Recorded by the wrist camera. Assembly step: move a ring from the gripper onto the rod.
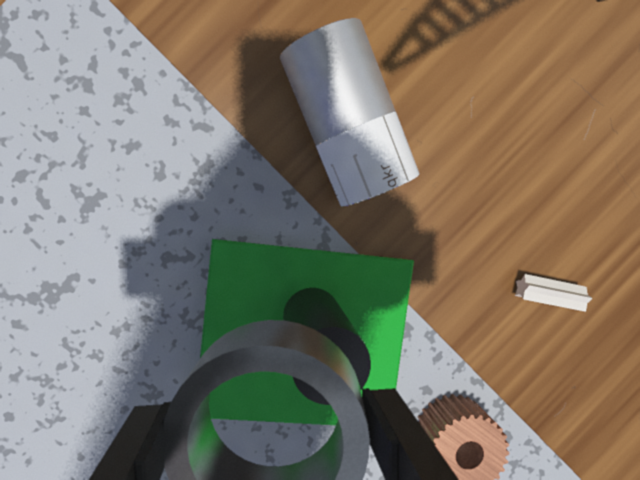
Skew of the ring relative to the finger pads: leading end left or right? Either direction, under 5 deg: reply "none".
Right
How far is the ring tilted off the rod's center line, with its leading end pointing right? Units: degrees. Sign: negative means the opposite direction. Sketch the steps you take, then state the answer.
Leading end at (274, 404)
10 mm back along its center line: (270, 424)
If it were straight, that would be at (275, 423)
The difference has a component of 5.1 px left
At about 4.37 px/mm, that's 5.1 / 4.37 = 1.2 mm
Its rear end leans asin(1.2 / 10) = 7° that way, so its leading end points right
=> 7
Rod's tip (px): (331, 366)
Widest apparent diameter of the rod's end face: 81 px
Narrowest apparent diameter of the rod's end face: 76 px
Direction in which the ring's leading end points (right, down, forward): [-0.01, -0.11, 0.99]
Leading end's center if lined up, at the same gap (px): (343, 396)
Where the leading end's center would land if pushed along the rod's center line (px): (272, 372)
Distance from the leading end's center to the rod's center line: 17.7 mm
